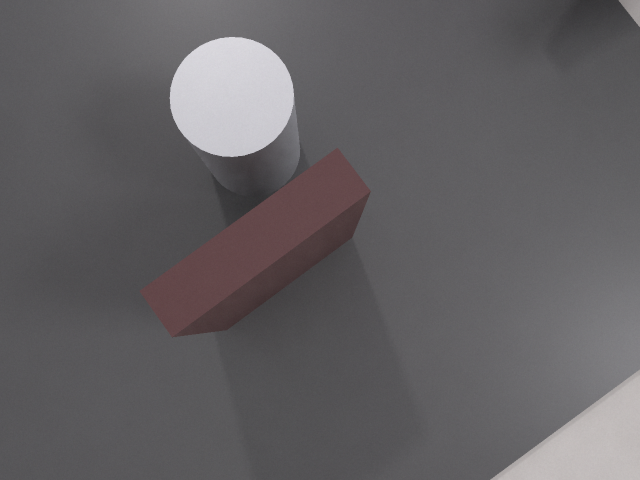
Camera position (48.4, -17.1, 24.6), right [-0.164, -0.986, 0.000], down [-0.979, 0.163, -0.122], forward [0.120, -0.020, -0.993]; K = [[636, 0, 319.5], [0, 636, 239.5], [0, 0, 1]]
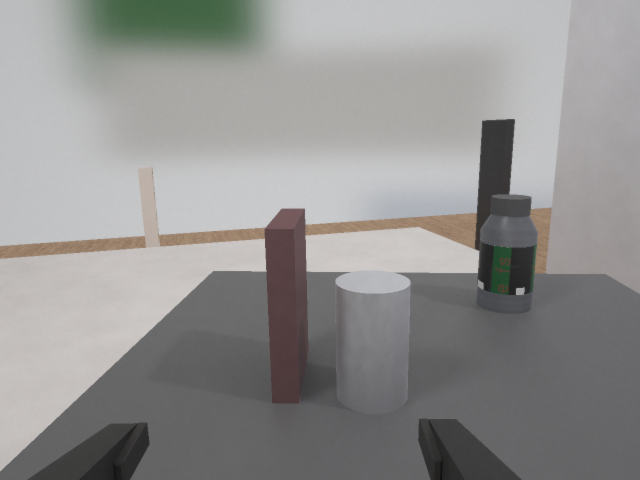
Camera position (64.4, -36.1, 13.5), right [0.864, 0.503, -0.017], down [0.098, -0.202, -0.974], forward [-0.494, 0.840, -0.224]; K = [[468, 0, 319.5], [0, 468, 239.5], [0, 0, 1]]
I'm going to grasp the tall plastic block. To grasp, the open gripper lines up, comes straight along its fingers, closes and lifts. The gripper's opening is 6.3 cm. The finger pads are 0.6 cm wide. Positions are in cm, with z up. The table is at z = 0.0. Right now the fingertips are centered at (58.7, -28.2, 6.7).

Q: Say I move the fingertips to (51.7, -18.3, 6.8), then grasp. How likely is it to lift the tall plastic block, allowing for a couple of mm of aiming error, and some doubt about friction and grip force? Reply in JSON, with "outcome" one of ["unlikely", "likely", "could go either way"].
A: {"outcome": "could go either way"}

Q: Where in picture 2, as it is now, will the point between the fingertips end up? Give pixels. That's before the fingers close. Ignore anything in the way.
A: (281, 274)

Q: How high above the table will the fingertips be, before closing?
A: 6.8 cm

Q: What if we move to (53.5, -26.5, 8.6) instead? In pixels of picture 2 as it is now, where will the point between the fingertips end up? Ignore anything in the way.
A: (173, 296)

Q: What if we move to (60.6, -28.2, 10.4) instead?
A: (357, 292)

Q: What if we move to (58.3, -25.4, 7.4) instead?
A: (326, 350)

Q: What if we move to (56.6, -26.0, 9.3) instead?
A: (261, 285)
